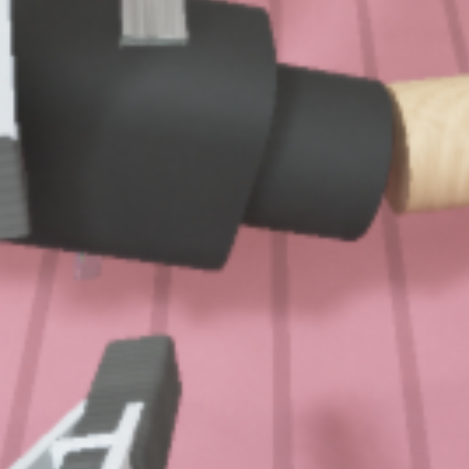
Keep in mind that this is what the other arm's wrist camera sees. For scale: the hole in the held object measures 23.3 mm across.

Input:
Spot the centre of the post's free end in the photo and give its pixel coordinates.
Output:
(390,149)

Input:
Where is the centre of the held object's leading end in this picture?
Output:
(364,160)

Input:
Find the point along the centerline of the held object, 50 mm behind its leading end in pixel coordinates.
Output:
(52,110)

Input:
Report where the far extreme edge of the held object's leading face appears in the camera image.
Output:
(340,161)

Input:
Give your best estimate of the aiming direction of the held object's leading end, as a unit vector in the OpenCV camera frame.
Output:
[0.97, 0.15, 0.21]

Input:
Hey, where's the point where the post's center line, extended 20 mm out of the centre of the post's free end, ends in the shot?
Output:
(270,163)

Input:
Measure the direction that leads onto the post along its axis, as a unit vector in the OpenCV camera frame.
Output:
[0.98, -0.12, 0.13]

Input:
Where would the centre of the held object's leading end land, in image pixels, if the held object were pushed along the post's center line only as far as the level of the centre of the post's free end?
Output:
(396,157)

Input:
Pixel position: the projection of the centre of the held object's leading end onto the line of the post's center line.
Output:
(359,153)

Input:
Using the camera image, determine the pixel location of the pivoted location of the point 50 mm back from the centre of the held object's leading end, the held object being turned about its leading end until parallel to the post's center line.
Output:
(50,198)

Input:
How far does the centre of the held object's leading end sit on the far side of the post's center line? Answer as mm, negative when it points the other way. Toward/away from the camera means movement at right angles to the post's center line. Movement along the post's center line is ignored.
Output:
-3

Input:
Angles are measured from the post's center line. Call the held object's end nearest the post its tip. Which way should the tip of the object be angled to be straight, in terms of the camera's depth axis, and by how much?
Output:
Toward the camera, 5°

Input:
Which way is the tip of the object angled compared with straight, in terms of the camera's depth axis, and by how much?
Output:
Away from the camera, 5°

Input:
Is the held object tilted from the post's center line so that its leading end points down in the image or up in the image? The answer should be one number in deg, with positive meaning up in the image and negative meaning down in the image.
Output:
-15

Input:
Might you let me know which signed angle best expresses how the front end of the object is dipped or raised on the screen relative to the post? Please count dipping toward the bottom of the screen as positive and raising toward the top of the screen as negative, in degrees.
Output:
+15°
